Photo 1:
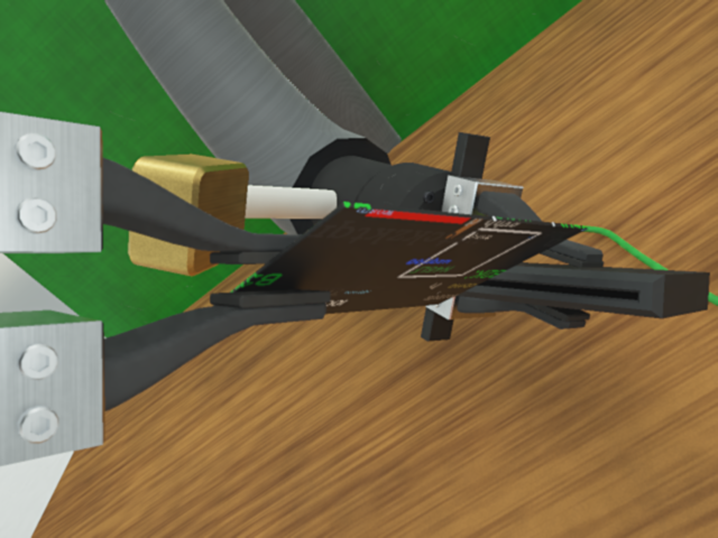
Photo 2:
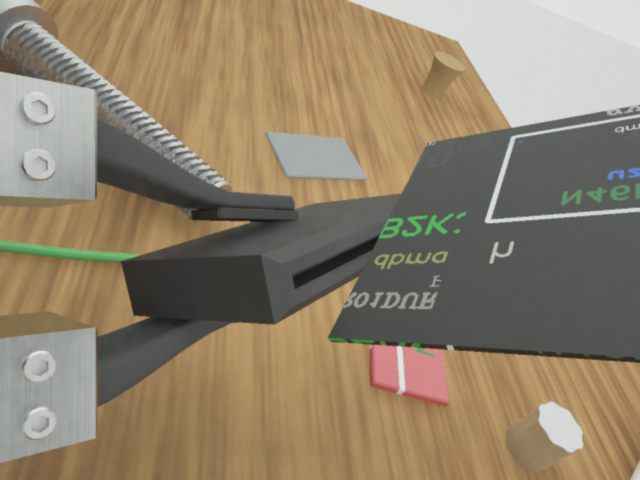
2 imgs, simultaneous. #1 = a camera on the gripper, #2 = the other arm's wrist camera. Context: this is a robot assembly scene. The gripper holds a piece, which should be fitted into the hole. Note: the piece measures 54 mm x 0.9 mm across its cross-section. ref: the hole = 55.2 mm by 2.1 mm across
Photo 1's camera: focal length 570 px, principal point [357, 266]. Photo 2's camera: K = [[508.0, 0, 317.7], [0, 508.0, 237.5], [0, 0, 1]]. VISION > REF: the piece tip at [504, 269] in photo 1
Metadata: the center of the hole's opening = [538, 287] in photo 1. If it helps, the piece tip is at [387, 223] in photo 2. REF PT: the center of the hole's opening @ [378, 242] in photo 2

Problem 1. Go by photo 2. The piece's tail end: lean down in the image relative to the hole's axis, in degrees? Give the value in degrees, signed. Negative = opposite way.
0
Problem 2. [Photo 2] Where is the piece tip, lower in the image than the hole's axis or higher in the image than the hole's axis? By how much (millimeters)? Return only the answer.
3.5 mm higher
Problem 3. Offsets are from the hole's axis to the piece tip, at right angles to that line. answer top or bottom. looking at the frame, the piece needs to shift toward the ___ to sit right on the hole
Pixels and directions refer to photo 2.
bottom
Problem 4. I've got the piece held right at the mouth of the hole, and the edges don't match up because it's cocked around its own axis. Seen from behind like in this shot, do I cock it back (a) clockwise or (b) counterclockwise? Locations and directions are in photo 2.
a
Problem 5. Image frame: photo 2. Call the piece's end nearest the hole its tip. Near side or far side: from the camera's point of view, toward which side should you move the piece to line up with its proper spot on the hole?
Far side
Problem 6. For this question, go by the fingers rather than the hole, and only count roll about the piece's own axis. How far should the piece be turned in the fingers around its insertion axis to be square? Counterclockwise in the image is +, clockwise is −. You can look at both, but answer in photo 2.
-25°
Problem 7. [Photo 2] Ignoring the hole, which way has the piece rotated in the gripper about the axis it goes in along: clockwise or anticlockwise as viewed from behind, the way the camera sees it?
anticlockwise
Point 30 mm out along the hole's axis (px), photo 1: [477, 292]
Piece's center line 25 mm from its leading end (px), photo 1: [452, 270]
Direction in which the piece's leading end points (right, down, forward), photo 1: [0.72, -0.01, 0.69]
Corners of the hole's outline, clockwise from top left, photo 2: [296, 276], [430, 212], [431, 220], [298, 289]
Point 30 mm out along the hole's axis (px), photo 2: [537, 234]
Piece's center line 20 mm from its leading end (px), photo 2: [500, 213]
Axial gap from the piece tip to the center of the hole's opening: 6.5 mm
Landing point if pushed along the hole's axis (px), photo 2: [356, 225]
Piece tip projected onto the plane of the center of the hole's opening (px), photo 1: [517, 269]
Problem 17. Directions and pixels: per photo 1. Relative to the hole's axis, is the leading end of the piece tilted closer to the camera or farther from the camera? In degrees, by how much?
1° farther
